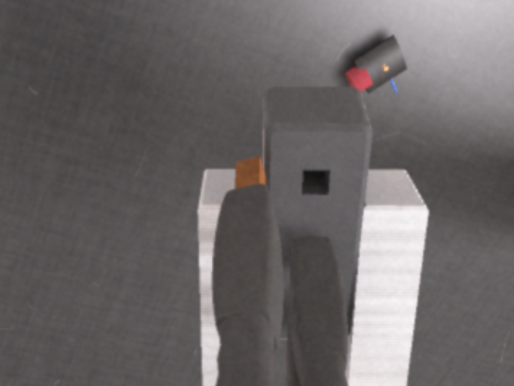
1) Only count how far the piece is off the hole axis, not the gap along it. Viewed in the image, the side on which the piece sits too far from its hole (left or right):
Left
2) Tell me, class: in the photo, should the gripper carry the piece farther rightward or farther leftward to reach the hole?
It should carry it farther rightward.
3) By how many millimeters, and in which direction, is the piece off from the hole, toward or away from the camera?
3.3 mm toward the camera
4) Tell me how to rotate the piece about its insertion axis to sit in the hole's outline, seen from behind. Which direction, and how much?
Clockwise, 14 degrees
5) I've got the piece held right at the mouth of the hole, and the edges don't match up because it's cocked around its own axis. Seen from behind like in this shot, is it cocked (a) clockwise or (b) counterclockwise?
b
